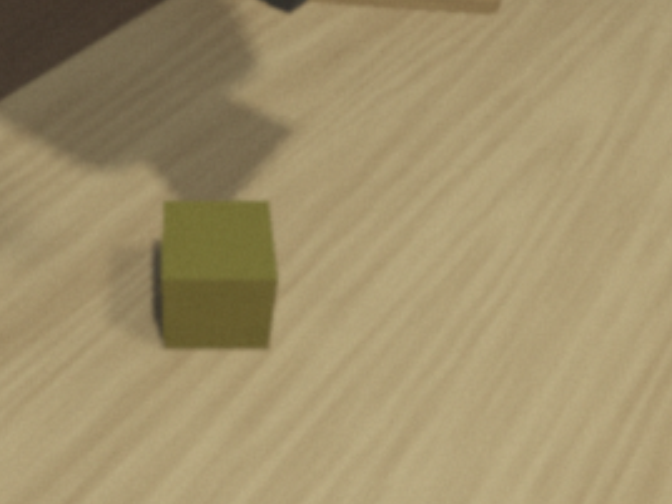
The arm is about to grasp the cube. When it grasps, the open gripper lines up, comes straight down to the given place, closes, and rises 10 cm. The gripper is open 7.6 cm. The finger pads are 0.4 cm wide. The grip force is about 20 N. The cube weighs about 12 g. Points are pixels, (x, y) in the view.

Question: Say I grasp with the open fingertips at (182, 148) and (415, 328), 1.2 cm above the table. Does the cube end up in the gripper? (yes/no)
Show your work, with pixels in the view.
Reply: Way in: clear.
Between the pads: nothing. They close 0.3 cm to the side of it.
Answer: no
